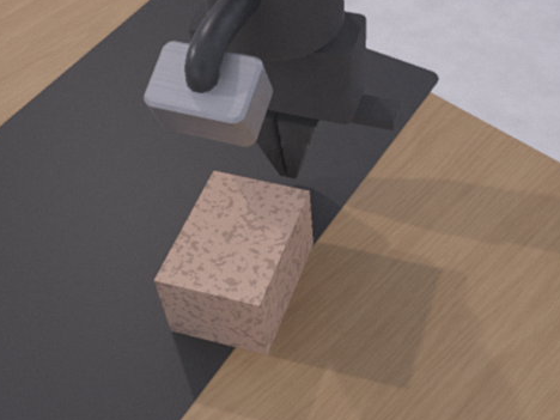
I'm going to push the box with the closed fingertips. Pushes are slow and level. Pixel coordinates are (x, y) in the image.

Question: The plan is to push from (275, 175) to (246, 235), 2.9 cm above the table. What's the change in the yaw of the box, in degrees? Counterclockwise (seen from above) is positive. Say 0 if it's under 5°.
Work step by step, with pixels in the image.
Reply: In the image, it goes mostly down.
The center of mass is at (240, 261). Projected to the push's height, it's at (238, 251).
The push's line passes through the center of mass.
Pushing down, through the center of mass, slides it with almost no turn.
Answer: 0
